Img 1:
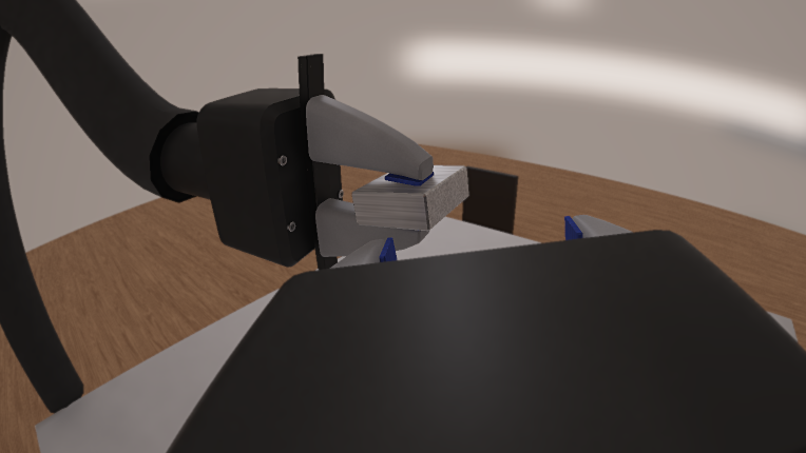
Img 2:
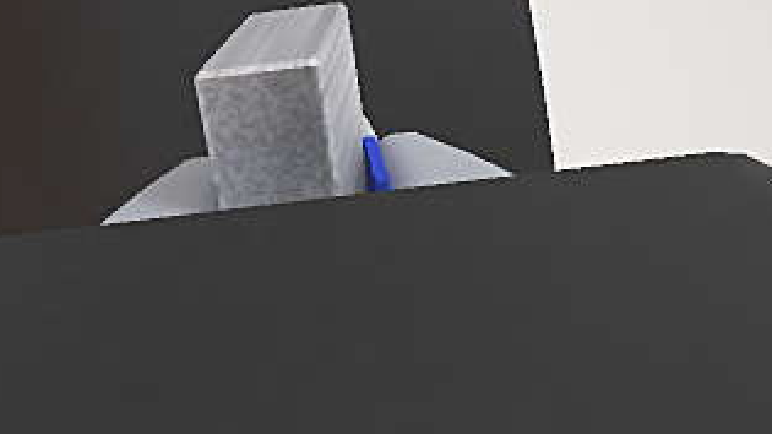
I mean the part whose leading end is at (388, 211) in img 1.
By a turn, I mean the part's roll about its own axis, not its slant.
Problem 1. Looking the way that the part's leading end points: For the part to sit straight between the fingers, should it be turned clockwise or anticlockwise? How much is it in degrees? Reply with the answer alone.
Anticlockwise, 10°
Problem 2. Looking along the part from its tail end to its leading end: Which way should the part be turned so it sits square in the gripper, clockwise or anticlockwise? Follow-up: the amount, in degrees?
Anticlockwise, 10°
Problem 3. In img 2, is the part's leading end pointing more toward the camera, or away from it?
Away
